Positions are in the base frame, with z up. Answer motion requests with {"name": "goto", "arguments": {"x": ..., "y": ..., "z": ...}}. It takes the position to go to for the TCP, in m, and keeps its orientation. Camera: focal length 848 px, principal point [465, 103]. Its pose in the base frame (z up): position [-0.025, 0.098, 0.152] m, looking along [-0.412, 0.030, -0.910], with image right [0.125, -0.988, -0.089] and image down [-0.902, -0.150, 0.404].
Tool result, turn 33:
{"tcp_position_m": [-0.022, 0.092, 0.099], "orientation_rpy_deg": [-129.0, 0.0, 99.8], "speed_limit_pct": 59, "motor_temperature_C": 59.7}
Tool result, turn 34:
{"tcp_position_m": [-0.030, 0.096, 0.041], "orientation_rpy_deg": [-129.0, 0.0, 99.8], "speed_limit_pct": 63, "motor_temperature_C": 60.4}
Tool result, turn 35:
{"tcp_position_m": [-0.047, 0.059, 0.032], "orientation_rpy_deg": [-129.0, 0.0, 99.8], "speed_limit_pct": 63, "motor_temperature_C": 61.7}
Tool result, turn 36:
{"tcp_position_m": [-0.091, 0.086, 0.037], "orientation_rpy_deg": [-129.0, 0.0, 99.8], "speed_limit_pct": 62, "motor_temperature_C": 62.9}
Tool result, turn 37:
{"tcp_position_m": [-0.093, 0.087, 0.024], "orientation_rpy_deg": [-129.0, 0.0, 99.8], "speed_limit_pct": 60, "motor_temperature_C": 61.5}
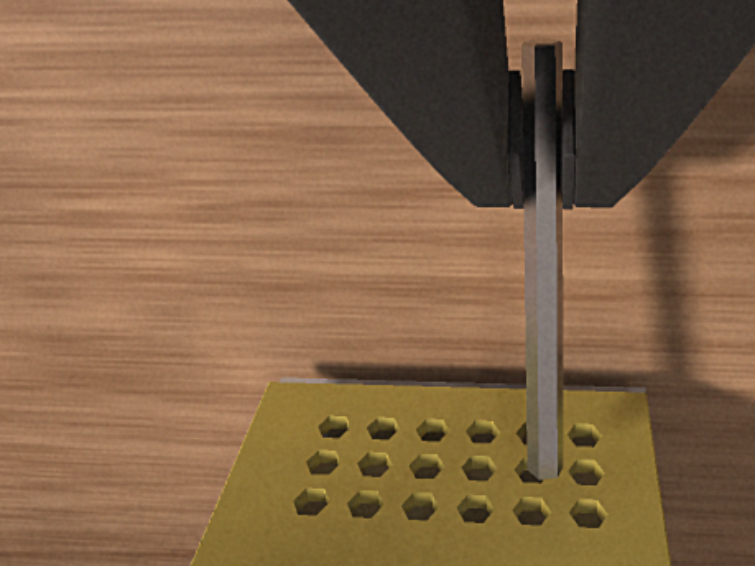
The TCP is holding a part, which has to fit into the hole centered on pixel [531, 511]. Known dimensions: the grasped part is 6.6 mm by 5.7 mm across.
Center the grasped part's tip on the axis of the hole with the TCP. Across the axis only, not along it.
{"name": "goto", "arguments": {"x": -0.093, "y": 0.089, "z": 0.027}}
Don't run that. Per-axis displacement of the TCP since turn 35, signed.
[-0.046, 0.028, -0.008]
